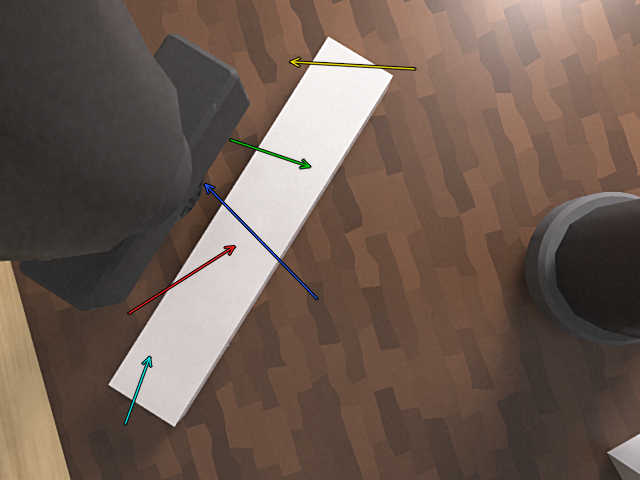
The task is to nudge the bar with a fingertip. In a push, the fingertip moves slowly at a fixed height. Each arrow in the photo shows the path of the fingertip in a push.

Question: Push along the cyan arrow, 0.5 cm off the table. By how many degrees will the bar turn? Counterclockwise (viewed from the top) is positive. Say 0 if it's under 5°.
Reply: 0
